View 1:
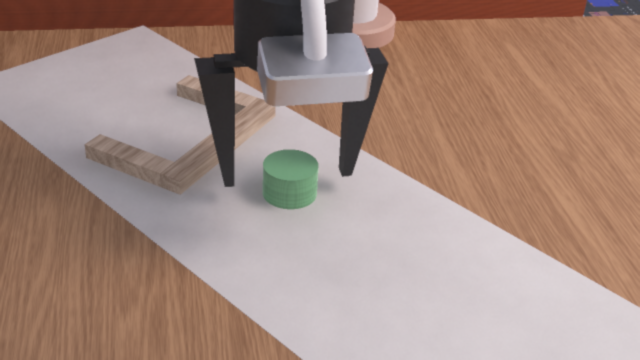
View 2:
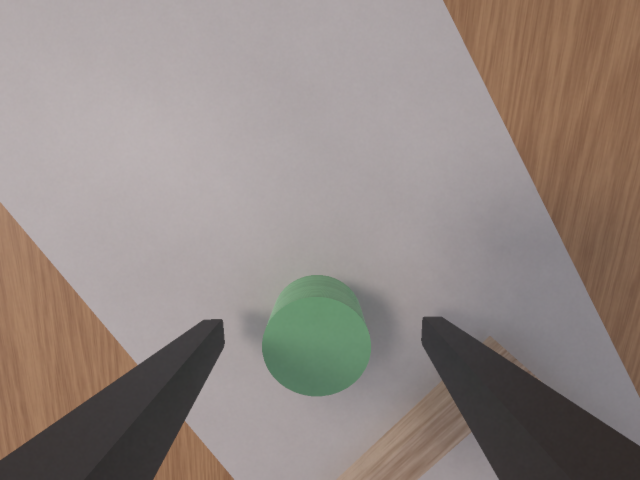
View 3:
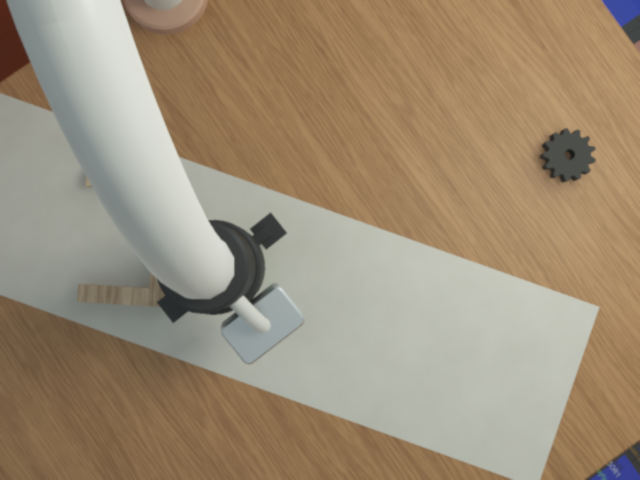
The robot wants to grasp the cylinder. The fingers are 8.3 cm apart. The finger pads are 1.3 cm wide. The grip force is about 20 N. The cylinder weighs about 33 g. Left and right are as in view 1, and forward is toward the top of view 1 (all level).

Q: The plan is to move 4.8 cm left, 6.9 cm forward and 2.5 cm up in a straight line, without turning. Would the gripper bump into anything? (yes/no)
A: no
